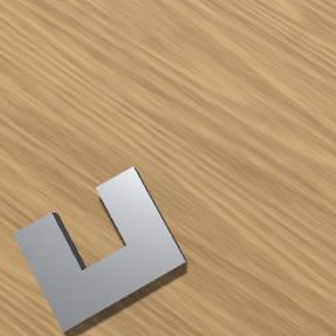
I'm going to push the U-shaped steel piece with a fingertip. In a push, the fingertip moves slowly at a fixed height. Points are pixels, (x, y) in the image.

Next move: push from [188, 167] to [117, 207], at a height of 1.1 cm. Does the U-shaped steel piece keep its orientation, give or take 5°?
No.
